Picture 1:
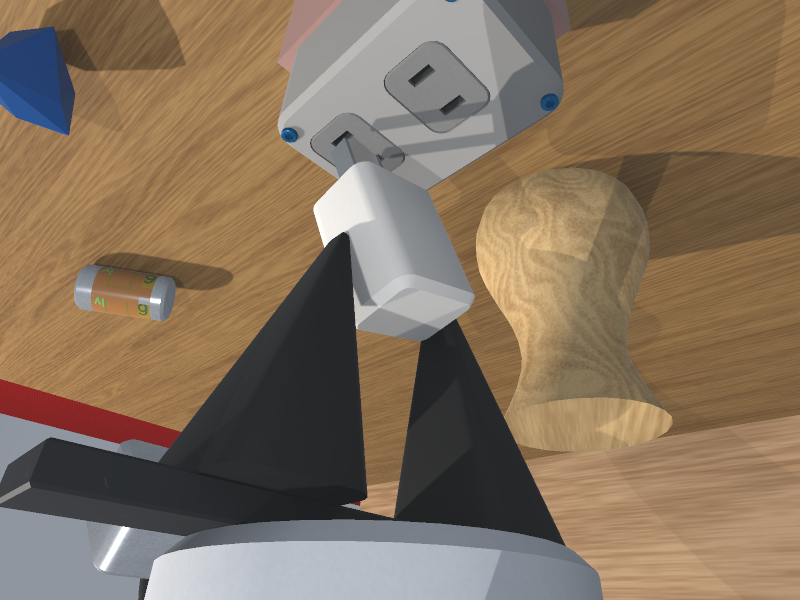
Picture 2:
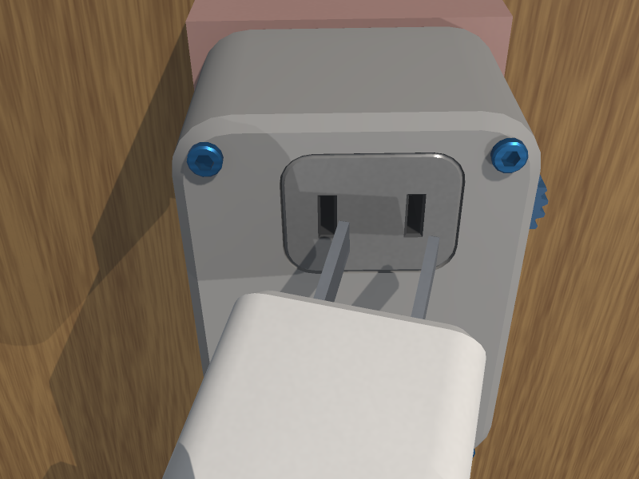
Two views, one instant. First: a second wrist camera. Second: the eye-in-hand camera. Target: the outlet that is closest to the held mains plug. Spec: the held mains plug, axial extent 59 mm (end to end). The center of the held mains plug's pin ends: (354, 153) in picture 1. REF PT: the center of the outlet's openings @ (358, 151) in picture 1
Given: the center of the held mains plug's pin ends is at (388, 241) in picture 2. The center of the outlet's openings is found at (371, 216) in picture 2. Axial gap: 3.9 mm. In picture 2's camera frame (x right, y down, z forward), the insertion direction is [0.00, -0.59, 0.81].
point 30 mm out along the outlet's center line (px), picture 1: (347, 226)
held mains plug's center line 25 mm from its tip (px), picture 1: (377, 215)
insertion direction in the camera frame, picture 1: [0.05, -0.84, 0.54]
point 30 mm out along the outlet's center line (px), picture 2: (386, 367)
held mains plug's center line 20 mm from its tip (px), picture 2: (356, 360)
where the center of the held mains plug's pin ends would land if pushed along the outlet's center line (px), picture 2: (386, 226)
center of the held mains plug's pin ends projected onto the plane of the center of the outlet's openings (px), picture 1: (356, 144)

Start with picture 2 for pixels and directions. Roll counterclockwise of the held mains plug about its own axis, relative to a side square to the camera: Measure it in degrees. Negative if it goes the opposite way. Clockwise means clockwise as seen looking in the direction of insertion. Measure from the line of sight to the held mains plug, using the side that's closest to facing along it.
8

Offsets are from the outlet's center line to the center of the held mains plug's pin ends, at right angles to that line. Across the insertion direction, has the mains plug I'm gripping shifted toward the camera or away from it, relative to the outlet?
It has shifted away from the camera.

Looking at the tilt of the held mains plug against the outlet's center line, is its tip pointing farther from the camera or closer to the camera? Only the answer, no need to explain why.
closer

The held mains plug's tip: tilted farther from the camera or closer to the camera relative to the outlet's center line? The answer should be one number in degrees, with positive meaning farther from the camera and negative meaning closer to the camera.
-12

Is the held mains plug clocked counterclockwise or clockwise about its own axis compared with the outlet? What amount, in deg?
0 degrees

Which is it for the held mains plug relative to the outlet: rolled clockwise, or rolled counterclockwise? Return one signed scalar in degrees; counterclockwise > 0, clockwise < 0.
0

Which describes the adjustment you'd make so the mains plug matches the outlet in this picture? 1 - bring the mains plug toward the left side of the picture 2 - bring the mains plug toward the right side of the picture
1

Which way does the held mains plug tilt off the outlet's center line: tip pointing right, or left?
right

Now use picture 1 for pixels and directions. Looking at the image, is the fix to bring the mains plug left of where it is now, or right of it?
The fix is to bring it right.
